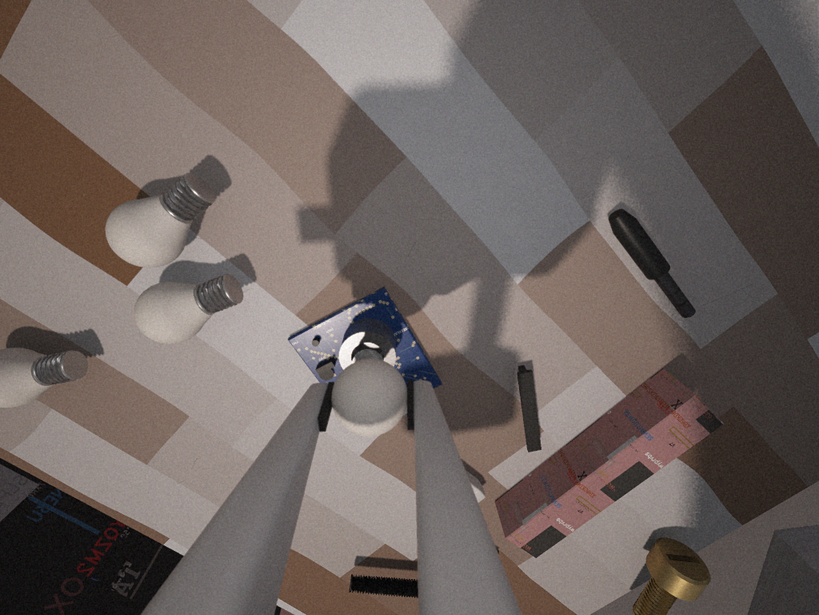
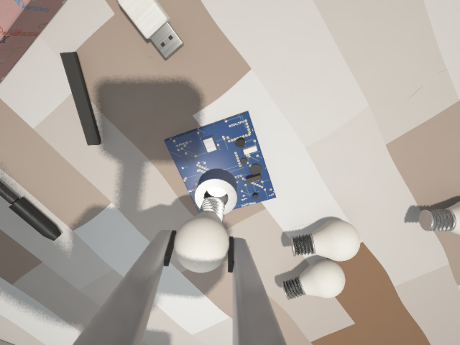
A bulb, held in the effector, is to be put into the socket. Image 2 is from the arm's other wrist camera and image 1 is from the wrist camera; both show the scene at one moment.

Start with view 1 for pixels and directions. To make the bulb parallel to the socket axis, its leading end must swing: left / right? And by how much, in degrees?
right, 4 degrees

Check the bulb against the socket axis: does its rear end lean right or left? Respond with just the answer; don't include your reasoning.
right

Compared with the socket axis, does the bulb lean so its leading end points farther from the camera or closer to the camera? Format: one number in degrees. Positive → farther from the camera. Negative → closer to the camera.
+8

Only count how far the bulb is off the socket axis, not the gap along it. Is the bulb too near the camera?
Yes

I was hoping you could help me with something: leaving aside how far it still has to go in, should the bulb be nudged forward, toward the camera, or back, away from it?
back

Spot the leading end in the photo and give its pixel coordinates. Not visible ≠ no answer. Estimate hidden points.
(367, 363)

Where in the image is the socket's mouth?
(367, 357)

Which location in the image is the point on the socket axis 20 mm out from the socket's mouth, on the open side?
(364, 381)

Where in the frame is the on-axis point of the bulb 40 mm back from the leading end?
(370, 410)

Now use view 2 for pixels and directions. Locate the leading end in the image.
(213, 205)

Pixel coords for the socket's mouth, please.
(215, 198)

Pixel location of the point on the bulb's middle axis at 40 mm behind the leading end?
(197, 258)

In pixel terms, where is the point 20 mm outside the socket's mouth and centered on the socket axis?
(212, 216)

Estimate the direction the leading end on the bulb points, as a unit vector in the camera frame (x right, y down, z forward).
[0.14, -0.54, 0.83]

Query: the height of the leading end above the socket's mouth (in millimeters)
7.2 mm

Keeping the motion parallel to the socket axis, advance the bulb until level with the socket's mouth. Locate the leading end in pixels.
(214, 199)

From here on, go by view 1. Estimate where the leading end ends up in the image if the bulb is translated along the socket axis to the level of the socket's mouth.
(368, 355)
